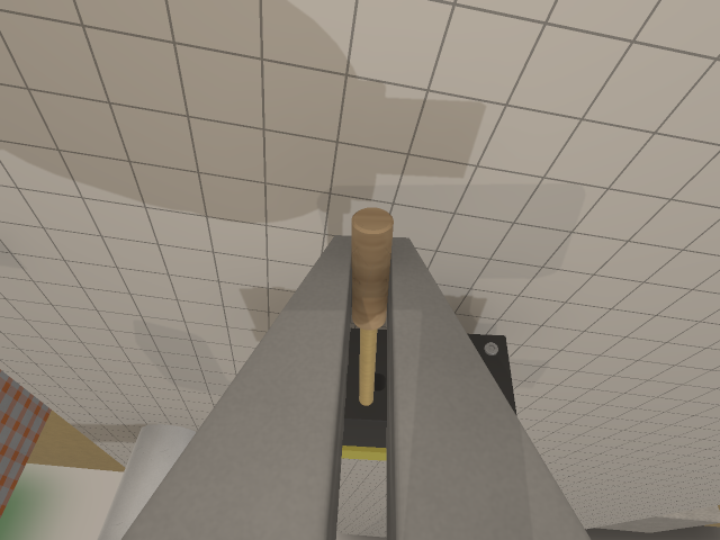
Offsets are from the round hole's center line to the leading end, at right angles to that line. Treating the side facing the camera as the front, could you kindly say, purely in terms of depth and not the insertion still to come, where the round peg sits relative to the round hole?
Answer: In front of it

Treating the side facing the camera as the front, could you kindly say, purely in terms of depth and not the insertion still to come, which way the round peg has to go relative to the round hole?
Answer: Toward the back

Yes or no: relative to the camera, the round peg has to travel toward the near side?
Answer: No

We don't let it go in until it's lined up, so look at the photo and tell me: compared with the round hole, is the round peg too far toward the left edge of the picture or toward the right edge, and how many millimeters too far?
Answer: Toward the left edge, 3.4 mm

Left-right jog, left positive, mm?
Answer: -3.4 mm

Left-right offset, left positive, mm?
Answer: 3.4 mm

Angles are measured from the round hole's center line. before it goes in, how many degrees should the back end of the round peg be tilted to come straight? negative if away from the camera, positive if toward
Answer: +9.5°

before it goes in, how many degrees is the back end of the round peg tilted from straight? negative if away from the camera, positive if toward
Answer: -9.5°
